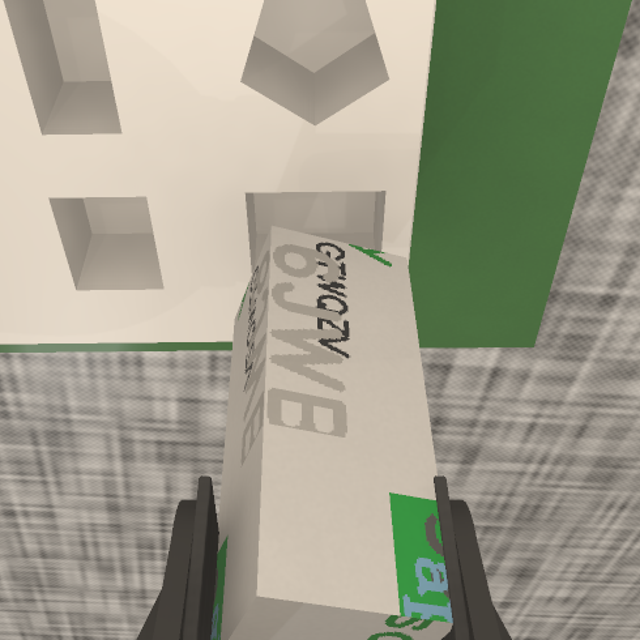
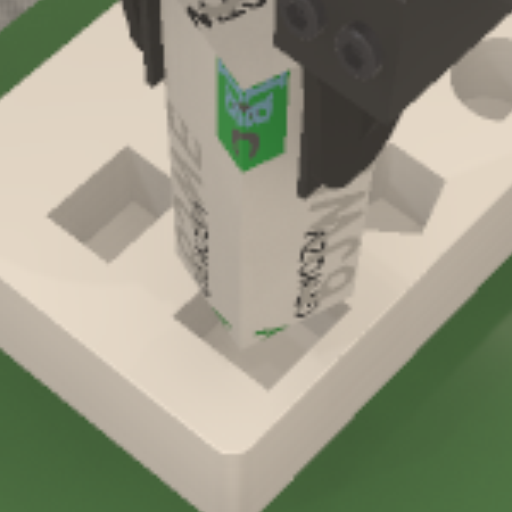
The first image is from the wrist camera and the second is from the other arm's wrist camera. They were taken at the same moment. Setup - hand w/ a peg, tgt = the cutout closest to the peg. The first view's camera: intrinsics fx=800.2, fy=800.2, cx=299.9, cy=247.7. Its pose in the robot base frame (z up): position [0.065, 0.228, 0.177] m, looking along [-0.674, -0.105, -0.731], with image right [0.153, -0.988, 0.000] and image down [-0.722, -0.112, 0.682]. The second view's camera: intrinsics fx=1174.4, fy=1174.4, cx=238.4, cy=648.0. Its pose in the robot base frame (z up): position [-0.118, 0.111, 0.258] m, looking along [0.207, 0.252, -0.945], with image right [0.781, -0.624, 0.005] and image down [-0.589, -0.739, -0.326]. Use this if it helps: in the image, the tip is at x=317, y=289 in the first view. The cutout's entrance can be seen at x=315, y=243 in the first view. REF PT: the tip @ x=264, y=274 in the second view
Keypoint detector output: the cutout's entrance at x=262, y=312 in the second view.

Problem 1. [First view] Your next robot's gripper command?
Turn the peg 18.7° counterclockwise, as seen from its back end. Then guide it straight in.
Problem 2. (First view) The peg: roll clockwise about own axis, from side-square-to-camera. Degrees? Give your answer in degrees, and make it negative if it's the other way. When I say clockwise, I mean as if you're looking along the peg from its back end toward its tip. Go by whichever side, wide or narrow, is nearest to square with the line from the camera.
19.5
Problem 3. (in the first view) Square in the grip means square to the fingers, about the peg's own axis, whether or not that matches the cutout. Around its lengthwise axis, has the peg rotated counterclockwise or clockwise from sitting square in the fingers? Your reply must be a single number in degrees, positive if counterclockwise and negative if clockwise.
-17.8
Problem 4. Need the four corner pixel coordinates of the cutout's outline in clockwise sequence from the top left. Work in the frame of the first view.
x=245, y=192, x=385, y=190, x=378, y=289, x=253, y=290
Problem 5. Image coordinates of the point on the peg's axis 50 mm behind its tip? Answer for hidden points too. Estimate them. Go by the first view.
x=323, y=579
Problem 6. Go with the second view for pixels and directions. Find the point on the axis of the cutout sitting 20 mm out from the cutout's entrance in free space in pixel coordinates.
x=265, y=242
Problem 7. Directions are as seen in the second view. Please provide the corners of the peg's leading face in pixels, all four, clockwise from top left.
x=176, y=254, x=287, y=202, x=353, y=295, x=240, y=350
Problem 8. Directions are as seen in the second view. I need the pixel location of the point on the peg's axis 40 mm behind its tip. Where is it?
x=271, y=103
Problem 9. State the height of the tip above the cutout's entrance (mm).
11.5 mm
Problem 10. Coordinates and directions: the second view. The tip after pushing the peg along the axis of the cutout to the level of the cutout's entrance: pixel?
x=262, y=312
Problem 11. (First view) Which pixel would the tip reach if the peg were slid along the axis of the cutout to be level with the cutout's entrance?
x=316, y=243
